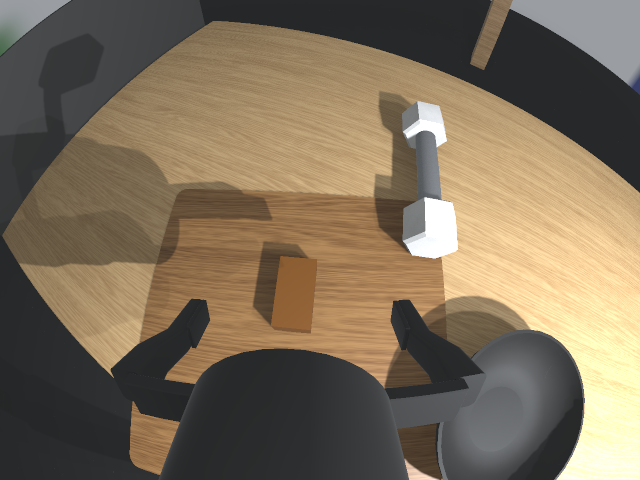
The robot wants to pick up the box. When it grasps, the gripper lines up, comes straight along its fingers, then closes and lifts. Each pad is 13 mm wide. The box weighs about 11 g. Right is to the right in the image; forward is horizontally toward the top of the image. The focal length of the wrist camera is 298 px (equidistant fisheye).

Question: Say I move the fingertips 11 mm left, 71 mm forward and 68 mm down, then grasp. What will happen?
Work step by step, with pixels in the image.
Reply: Open fingertips: (234, 242) and (350, 241)
Their height above the table: 39 mm
Way in: clear.
Between the pads: nothing. They close 18 mm to the side of it.
Answer: The fingers miss it, and close on air.

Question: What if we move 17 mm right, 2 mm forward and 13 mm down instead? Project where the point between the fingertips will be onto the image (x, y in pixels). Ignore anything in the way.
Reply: (330, 313)

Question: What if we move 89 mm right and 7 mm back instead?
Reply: (463, 320)

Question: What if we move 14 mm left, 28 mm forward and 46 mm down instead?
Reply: (282, 285)

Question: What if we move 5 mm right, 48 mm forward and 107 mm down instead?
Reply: (311, 284)
